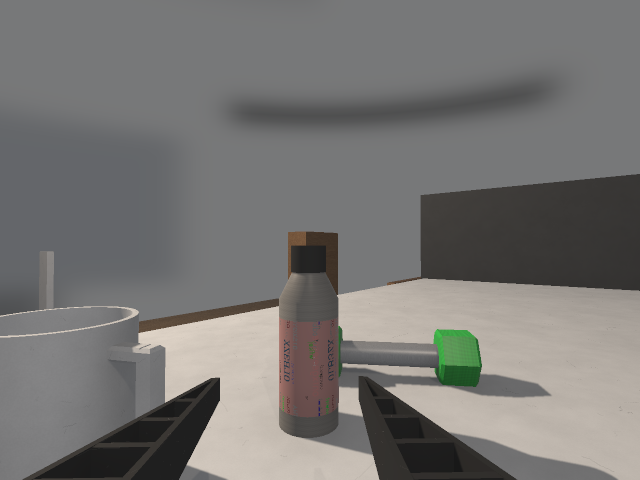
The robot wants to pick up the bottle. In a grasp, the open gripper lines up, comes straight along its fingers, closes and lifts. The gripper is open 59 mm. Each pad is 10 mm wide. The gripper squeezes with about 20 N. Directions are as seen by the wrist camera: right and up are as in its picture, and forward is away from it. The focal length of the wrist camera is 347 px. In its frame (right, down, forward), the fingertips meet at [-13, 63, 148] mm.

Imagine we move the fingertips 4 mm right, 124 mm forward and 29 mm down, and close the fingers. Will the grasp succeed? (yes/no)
yes
